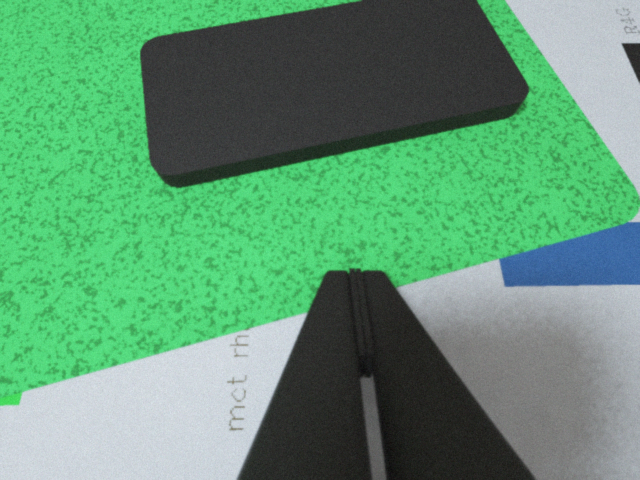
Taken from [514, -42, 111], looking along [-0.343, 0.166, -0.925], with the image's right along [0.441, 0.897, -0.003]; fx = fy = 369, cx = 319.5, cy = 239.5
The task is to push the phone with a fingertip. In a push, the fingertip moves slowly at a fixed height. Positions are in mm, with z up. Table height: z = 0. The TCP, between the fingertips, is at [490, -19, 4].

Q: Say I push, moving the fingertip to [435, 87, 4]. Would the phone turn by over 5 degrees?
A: Yes

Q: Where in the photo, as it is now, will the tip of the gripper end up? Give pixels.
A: [523, 46]

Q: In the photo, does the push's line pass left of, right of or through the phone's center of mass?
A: Right of it
